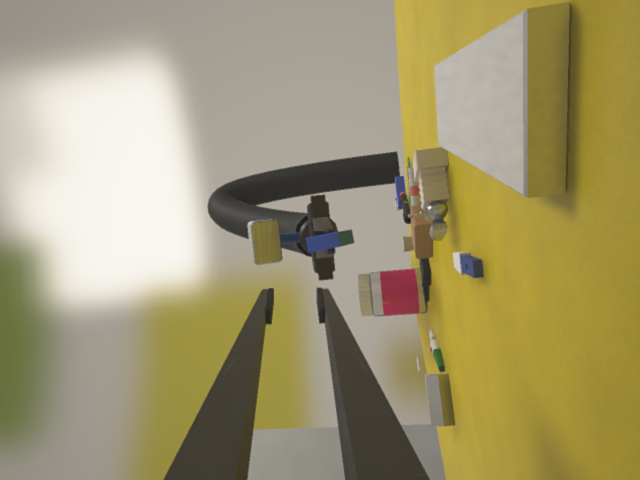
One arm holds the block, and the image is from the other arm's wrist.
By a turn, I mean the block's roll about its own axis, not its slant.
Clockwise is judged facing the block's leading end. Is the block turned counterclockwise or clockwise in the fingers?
counterclockwise
